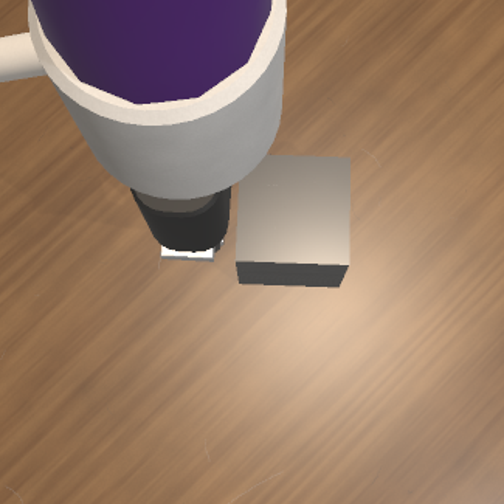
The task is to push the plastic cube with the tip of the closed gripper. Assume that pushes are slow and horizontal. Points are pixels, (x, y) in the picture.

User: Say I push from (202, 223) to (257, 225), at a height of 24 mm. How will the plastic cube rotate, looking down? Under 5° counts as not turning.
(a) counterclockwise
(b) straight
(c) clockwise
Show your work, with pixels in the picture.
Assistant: In the picture, it goes mostly right.
The center of mass is at (292, 223).
The push's line passes through the center of mass.
Pushing right, through the center of mass, slides it with almost no turn.
Answer: b
